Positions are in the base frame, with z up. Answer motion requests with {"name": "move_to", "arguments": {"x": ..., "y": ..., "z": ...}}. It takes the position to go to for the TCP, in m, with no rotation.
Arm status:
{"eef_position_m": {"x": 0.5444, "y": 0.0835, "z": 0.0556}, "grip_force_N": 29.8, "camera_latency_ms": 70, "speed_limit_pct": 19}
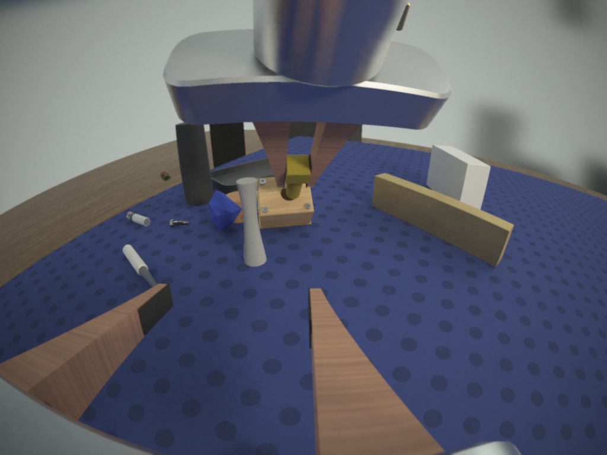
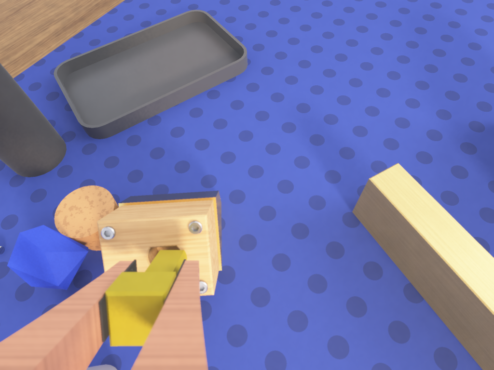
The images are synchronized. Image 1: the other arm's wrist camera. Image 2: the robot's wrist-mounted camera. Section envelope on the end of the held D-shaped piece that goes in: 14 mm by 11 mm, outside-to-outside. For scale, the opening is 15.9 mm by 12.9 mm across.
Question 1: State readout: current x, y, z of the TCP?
{"x": 0.5444, "y": 0.0835, "z": 0.0556}
